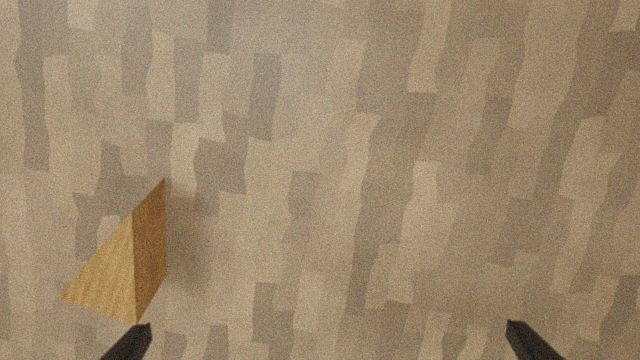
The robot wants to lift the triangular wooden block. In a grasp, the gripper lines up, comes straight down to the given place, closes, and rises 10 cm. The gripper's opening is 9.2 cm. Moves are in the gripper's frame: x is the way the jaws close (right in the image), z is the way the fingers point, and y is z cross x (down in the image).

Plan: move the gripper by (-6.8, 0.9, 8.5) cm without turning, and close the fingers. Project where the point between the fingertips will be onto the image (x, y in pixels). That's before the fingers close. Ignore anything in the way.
(170, 226)

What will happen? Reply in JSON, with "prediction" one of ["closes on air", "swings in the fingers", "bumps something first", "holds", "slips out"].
{"prediction": "holds"}

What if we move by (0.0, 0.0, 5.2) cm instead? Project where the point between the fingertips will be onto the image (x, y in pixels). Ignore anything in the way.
(326, 239)

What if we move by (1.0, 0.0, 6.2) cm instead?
(351, 228)

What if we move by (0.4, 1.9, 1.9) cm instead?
(340, 344)

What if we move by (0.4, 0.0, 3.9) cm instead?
(338, 257)

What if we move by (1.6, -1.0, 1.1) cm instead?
(386, 273)

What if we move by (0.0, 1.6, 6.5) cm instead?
(327, 262)
